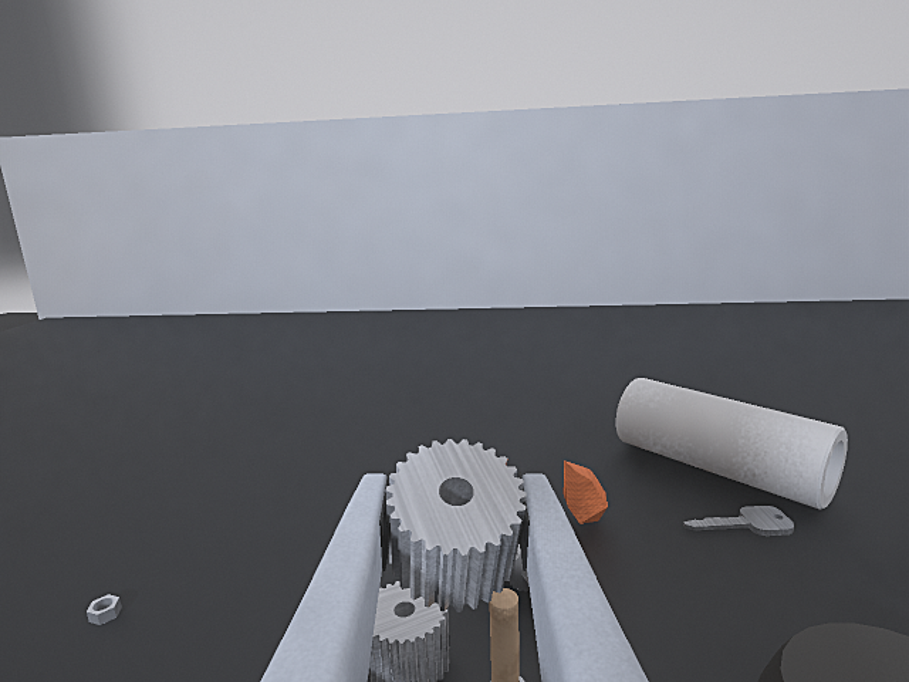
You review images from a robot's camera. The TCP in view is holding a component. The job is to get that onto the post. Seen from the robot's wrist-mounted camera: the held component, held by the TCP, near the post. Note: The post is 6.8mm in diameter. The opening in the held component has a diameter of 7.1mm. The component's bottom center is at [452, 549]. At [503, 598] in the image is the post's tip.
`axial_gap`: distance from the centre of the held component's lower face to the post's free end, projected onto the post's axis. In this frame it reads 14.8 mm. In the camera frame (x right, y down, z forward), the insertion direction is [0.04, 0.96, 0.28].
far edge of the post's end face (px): [502, 588]
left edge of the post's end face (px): [489, 598]
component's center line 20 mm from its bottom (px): [456, 494]
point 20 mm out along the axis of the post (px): [502, 524]
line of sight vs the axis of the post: 50 degrees
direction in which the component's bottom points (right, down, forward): [-0.04, 0.79, 0.61]
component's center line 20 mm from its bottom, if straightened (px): [448, 470]
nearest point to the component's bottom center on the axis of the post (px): [502, 544]
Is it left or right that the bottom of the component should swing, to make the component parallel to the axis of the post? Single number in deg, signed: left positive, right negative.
-5
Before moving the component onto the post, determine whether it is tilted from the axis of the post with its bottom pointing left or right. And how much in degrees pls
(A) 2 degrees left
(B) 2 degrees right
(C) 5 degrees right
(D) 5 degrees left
D
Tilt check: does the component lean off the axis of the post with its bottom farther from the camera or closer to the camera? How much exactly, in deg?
farther, 22 degrees
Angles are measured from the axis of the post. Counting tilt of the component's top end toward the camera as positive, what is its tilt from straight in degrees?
22°
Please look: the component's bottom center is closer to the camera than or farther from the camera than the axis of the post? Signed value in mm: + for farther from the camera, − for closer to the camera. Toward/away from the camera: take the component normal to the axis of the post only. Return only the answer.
-1.6
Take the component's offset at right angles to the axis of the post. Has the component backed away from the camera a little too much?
No
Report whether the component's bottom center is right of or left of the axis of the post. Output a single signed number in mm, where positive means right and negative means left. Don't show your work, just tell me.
-11.5
